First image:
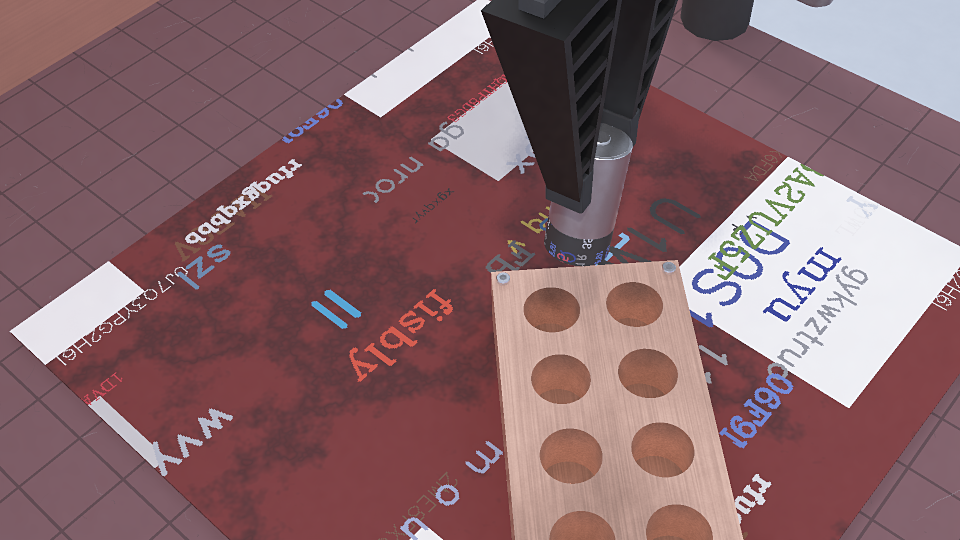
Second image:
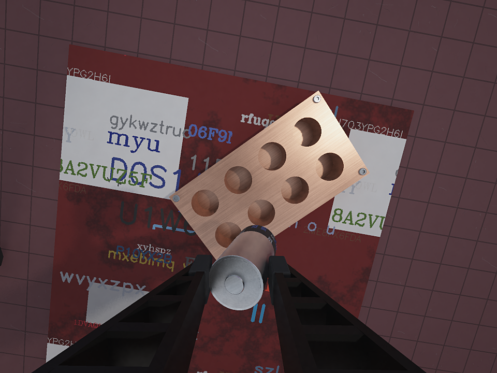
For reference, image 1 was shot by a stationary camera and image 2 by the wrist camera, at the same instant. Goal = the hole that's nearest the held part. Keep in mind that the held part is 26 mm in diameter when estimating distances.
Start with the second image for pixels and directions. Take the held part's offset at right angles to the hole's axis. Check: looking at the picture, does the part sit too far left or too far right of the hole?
Too far left

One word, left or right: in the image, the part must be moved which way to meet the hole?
right
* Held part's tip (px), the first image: [576, 246]
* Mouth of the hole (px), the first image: [560, 378]
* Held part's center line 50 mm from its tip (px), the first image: [597, 139]
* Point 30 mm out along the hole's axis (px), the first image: [563, 339]
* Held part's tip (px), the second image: [256, 244]
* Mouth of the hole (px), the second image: [261, 213]
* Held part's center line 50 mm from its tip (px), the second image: [234, 283]
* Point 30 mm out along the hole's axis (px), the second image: [263, 221]
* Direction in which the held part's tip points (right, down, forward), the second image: [0.24, -0.13, 0.96]
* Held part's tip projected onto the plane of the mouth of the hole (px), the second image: [253, 213]
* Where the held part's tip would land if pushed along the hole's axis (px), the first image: [568, 365]

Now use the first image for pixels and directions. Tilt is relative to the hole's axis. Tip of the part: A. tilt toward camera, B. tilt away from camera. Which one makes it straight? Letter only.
B

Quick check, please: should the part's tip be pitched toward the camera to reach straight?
No
